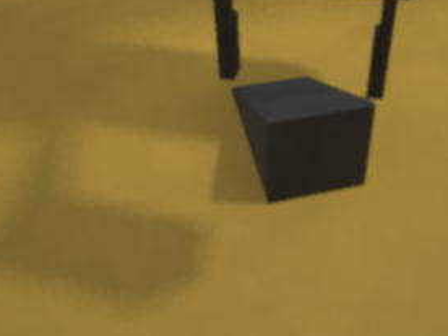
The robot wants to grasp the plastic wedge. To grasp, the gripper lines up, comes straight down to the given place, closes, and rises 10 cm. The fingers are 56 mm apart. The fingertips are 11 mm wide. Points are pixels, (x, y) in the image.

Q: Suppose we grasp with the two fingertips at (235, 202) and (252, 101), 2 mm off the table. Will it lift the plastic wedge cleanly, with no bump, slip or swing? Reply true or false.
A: false
